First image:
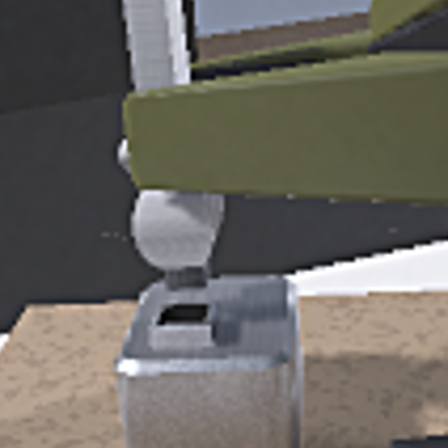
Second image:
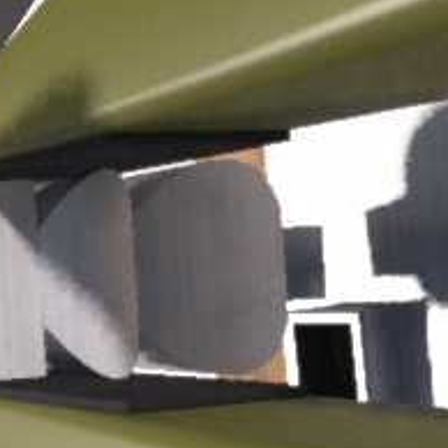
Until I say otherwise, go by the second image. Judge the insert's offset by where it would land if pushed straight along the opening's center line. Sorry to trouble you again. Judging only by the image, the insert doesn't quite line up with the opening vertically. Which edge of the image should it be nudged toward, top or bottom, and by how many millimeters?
Bottom, 11.1 mm
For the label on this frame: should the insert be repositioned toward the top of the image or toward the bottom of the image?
Bottom
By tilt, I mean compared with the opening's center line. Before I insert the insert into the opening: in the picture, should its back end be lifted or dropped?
Dropped
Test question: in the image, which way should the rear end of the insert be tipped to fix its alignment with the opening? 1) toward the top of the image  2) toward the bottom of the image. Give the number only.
2
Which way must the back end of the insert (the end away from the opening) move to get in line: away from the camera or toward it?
Toward it
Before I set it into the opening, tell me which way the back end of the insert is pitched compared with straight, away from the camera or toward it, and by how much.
Away from the camera by 2°
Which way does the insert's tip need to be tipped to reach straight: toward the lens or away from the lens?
Away from the lens, by 2°.
